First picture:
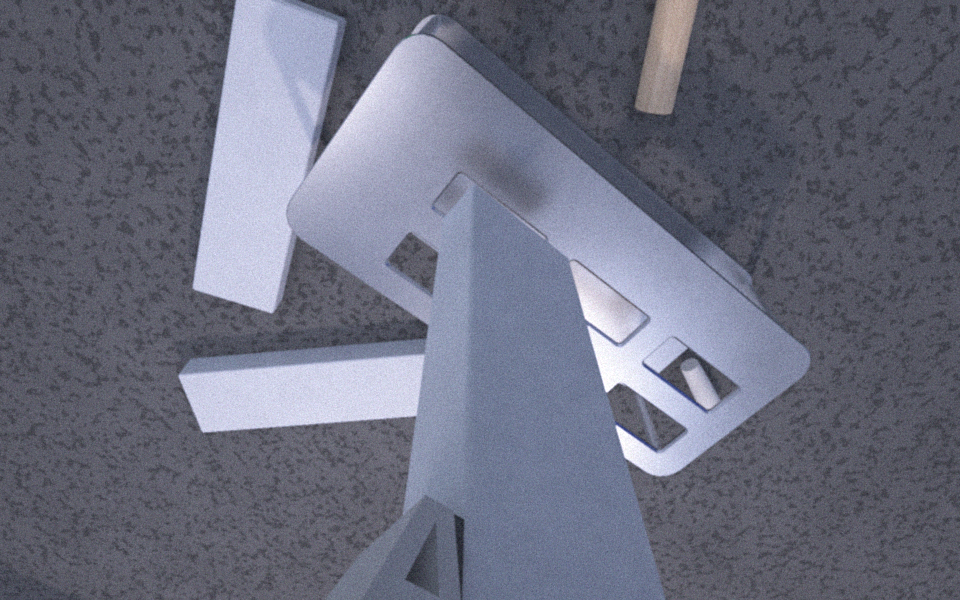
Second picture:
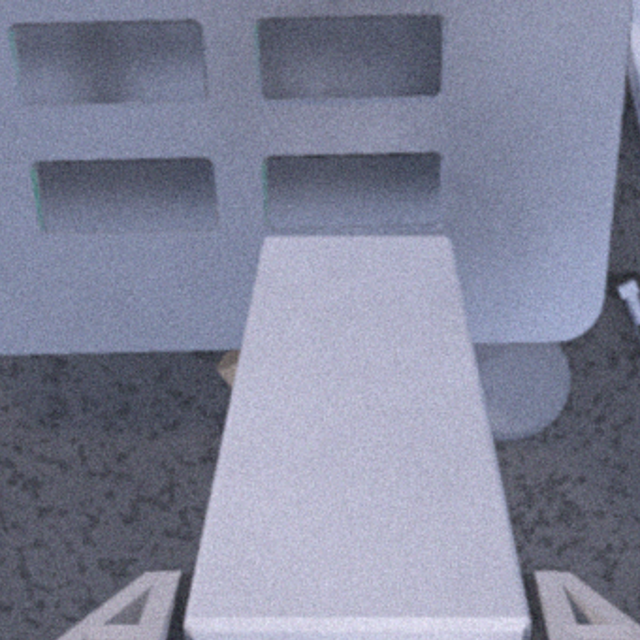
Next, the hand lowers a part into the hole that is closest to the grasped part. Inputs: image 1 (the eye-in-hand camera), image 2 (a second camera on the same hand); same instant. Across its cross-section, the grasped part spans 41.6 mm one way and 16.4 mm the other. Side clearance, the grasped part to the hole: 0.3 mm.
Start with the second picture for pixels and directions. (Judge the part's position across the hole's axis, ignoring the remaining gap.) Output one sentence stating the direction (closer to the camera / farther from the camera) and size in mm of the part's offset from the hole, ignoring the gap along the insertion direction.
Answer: The part is 9 mm farther from the camera.
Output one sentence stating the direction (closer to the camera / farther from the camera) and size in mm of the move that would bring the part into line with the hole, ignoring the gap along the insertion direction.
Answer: Move it 9 mm closer to the camera.
